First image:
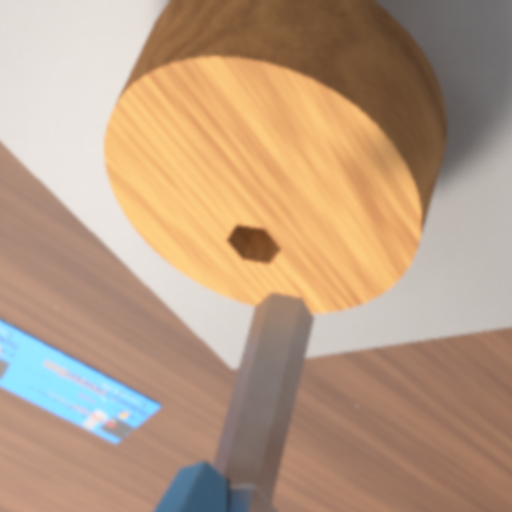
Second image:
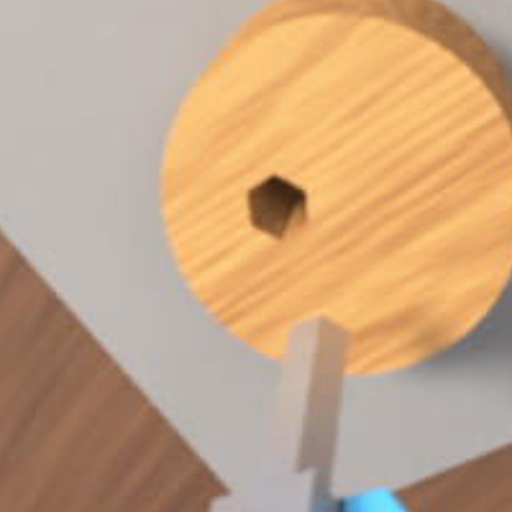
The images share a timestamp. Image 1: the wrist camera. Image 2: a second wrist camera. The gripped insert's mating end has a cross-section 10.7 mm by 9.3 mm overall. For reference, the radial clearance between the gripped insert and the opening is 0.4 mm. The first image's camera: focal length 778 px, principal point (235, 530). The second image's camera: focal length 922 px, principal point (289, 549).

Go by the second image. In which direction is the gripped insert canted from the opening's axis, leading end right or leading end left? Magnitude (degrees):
5 degrees left
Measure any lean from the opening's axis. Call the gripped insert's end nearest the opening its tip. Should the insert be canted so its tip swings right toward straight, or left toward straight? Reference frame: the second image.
Right
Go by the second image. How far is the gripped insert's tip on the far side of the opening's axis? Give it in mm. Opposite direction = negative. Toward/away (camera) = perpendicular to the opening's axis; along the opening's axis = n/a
8.6
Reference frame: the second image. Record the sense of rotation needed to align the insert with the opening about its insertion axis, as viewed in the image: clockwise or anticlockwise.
anticlockwise
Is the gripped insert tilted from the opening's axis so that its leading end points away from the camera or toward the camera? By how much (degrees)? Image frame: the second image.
4 degrees toward
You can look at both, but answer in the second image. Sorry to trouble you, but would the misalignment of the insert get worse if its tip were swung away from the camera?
No
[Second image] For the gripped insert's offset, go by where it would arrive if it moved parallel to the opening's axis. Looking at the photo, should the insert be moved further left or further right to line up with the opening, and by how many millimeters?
Further left, 13.6 mm
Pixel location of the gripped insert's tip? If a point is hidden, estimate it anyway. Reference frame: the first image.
(284, 312)
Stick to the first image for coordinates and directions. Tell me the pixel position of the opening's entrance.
(253, 244)
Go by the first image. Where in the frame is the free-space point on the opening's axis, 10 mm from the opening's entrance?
(238, 285)
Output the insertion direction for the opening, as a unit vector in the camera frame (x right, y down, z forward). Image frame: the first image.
[0.30, -0.90, 0.31]
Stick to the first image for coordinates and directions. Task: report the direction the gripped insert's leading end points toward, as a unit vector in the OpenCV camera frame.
[0.22, -0.90, 0.38]
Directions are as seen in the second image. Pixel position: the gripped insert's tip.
(319, 342)
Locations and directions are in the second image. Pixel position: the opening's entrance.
(277, 208)
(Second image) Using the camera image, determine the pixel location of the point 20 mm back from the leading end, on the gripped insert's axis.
(306, 424)
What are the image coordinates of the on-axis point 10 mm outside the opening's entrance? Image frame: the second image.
(266, 234)
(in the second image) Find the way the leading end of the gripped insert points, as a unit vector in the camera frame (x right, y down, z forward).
[0.12, -0.75, 0.66]
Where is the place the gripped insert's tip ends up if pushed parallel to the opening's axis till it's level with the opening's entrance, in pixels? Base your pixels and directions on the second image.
(336, 280)
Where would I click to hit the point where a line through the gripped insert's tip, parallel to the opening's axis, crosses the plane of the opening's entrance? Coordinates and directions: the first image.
(316, 221)
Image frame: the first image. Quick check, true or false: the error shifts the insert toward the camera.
True
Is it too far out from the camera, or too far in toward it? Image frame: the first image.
Too far in toward the camera, 12.8 mm.
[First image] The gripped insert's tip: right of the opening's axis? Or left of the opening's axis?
Right
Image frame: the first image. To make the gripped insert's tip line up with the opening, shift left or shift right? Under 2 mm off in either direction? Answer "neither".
Left
